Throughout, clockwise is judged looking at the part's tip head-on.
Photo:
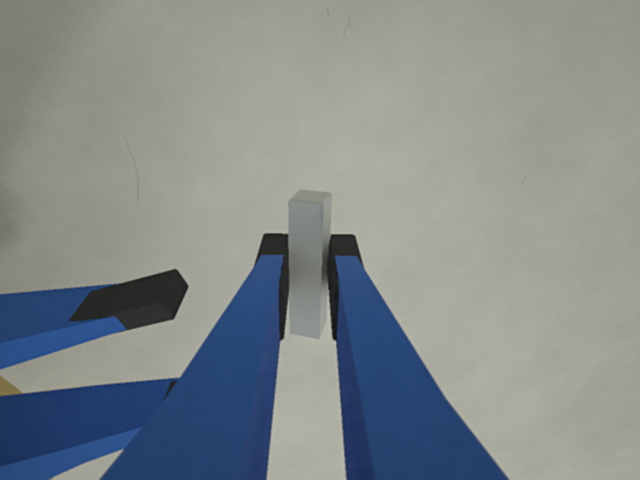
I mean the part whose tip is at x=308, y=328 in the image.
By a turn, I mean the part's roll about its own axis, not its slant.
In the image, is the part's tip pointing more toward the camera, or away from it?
Away

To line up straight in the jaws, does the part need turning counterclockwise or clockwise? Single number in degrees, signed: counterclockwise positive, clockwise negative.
-16
